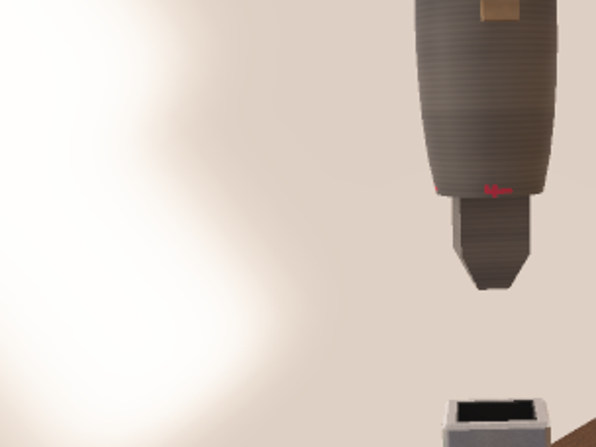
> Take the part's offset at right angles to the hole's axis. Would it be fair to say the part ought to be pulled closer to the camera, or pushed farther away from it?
pulled
